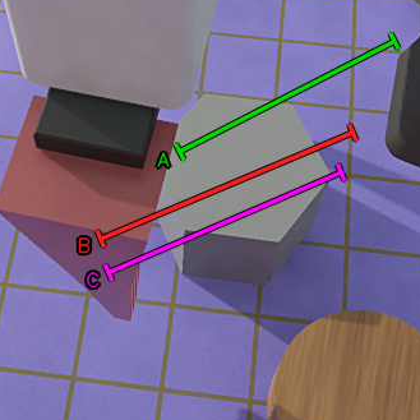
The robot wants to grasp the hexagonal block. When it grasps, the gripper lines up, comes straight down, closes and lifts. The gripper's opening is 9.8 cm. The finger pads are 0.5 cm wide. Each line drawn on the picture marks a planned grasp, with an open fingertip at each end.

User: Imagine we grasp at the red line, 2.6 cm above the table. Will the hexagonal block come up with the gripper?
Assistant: Yes
